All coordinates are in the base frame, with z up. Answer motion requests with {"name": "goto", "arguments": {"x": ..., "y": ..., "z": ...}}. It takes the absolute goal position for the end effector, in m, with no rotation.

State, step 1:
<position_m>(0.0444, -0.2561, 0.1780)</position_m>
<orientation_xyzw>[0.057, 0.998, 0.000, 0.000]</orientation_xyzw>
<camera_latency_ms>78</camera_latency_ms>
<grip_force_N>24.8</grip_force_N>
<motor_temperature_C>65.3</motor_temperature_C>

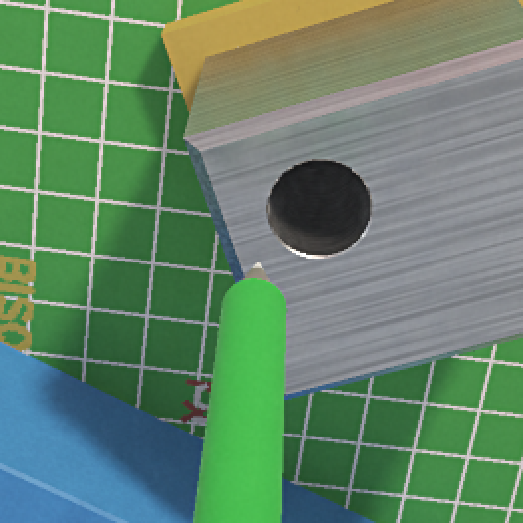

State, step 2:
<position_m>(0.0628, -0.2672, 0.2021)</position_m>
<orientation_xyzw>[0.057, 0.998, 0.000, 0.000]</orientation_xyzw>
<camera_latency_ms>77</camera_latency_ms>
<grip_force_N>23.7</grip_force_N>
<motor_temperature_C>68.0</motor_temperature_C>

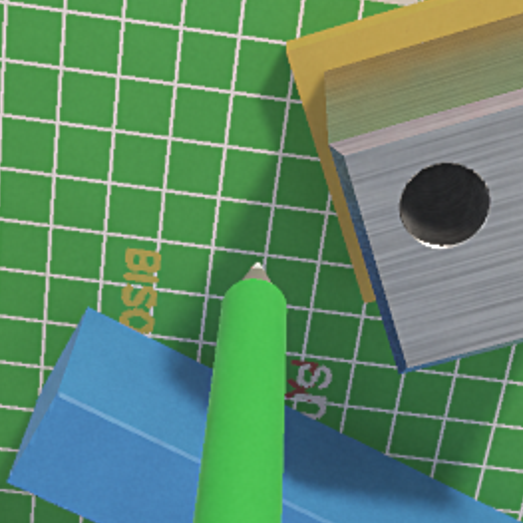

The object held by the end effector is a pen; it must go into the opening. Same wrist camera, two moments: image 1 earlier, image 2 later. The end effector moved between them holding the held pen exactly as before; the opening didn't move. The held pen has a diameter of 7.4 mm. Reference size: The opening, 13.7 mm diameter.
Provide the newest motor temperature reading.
68.0 C
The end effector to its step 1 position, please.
{"name": "goto", "arguments": {"x": 0.0444, "y": -0.2561, "z": 0.1780}}
